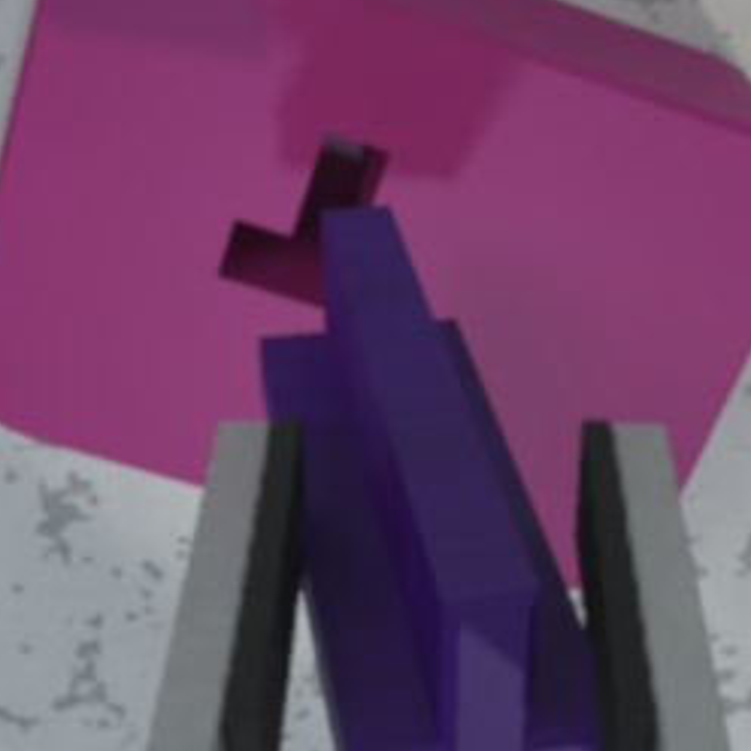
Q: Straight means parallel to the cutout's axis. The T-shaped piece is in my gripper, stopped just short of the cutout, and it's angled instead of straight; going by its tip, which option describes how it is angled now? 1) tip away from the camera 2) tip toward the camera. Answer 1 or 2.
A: 2
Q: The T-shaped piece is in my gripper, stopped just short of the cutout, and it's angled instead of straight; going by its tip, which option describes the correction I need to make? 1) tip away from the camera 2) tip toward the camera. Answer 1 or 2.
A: 1
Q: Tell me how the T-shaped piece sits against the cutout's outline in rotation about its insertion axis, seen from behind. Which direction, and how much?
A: Counterclockwise, 19 degrees
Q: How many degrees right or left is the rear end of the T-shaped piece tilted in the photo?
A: 12° right.
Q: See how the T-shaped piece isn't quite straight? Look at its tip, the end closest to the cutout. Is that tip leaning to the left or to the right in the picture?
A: Left
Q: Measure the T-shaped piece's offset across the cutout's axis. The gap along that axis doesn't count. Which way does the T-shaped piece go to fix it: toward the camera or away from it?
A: Away from the camera, 3 mm.
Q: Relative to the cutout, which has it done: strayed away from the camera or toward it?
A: toward
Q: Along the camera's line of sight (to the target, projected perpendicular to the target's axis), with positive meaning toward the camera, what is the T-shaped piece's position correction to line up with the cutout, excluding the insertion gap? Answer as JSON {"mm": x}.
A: {"mm": -3}
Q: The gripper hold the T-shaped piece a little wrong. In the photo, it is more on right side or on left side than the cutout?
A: Right side
